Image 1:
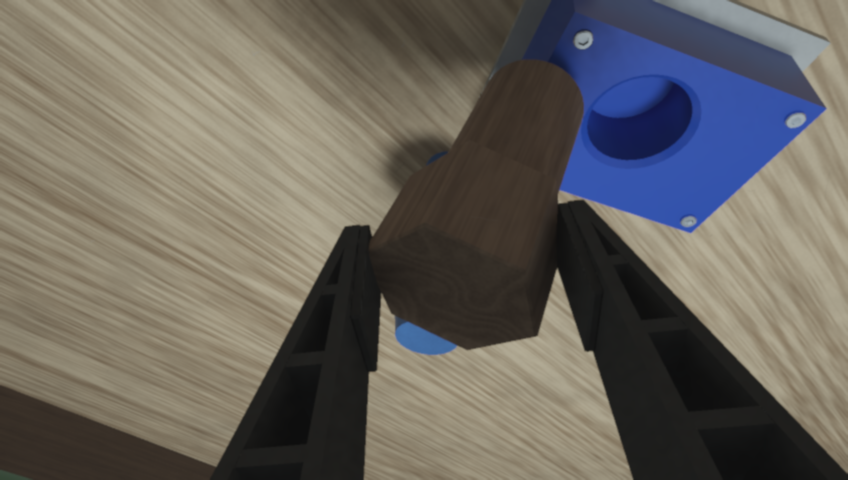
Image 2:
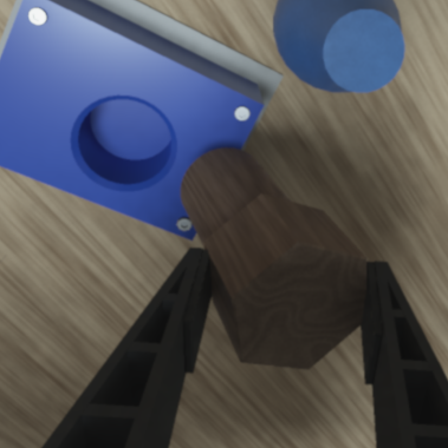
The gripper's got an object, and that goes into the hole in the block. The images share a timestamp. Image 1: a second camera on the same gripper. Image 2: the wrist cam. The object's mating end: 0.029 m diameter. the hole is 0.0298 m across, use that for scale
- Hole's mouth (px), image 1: (639, 125)
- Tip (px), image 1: (532, 107)
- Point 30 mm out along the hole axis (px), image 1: (656, 192)
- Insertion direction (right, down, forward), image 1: [0.12, -0.75, 0.65]
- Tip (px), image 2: (223, 187)
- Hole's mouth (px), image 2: (124, 145)
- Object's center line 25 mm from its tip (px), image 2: (245, 221)
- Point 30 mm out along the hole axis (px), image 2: (112, 179)
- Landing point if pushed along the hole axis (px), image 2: (222, 180)
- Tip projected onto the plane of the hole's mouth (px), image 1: (531, 94)

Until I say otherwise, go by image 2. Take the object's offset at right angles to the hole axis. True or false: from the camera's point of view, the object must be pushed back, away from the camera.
False

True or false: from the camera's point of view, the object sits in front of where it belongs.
False

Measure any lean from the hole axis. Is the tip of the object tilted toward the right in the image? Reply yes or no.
no

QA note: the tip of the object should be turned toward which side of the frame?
Right

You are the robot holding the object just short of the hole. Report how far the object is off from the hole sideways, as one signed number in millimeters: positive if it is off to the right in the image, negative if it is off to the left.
+33.4 mm
